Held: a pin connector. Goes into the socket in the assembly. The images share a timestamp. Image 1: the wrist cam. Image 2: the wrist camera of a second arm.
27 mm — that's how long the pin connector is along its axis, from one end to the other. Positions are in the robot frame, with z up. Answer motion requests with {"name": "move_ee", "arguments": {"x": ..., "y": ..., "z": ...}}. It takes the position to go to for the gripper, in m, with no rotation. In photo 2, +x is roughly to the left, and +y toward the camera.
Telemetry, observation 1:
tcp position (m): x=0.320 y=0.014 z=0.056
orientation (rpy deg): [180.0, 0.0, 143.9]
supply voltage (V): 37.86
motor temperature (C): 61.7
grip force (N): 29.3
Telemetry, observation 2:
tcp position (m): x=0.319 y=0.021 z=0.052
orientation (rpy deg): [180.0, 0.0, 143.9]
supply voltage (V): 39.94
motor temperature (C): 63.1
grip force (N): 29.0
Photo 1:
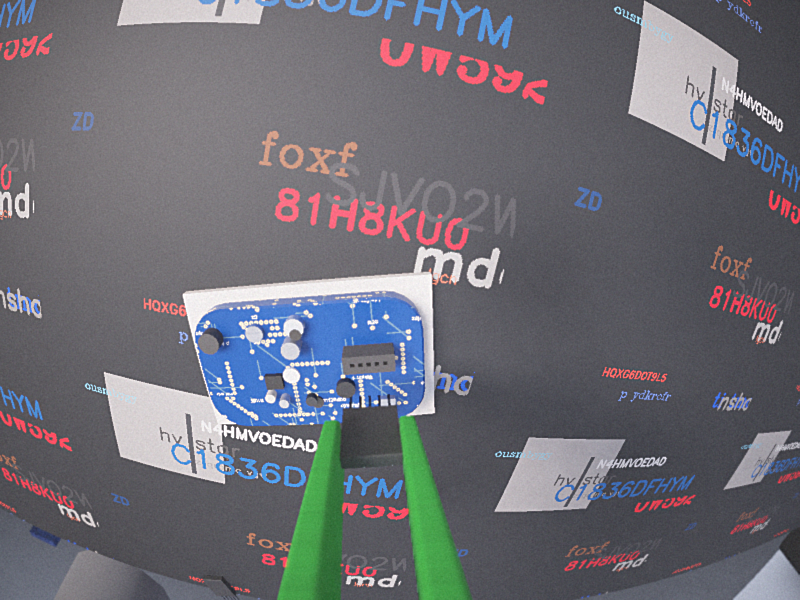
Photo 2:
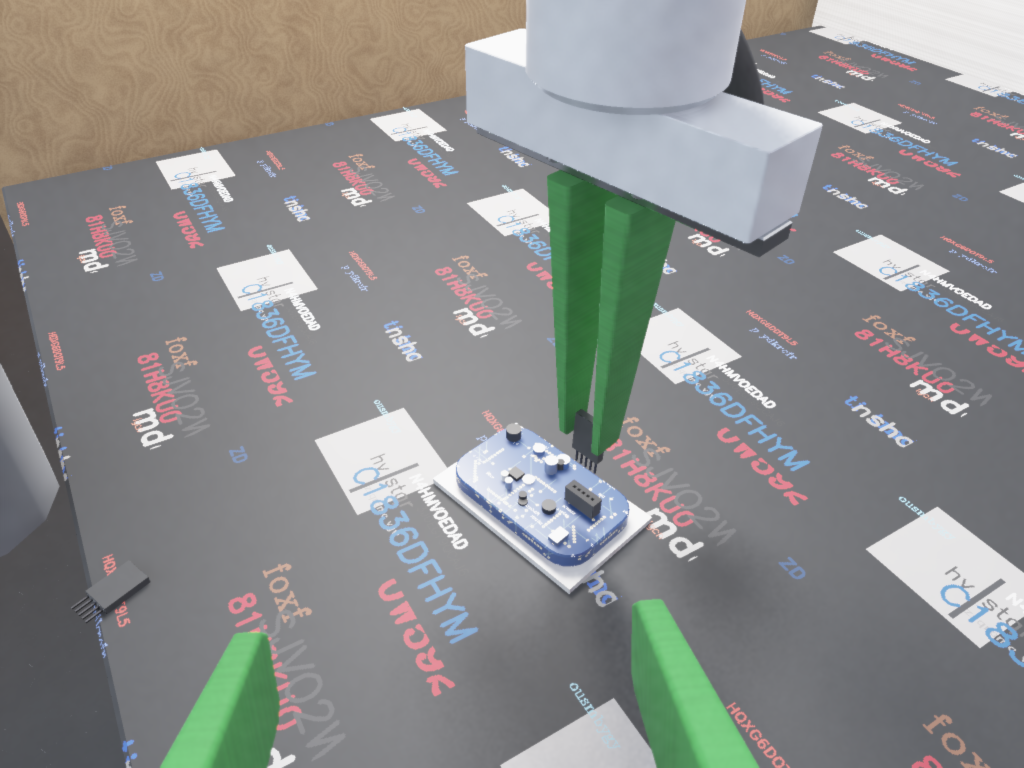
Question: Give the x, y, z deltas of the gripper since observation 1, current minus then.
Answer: x=-0.001 y=0.007 z=-0.004

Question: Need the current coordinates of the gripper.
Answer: x=0.319 y=0.021 z=0.052

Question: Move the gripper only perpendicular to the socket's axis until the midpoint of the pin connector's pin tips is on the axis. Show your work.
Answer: Now at x=0.319 y=0.021 z=0.052
Move by x=0.000 y=-0.001 z=0.000
x: 0.319 + 0.000 = 0.319
y: 0.021 - 0.001 = 0.020
z: 0.052 + 0.000 = 0.052
Answer: {"name": "move_ee", "arguments": {"x": 0.319, "y": 0.020, "z": 0.052}}
